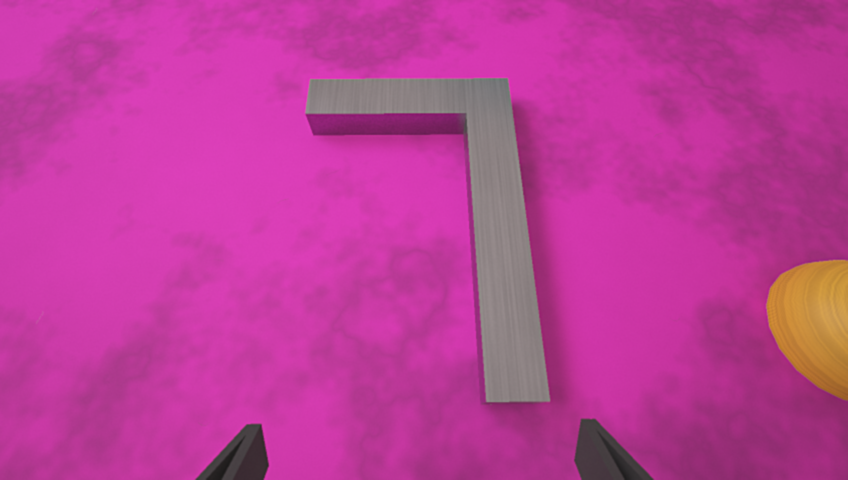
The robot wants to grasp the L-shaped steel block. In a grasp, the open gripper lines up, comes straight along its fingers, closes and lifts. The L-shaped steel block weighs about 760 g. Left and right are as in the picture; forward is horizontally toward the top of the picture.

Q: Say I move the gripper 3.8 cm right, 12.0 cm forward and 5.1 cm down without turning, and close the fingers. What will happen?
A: It's held firmly, and lifts cleanly.

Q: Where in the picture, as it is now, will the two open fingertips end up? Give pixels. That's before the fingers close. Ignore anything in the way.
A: (417, 169) and (579, 167)
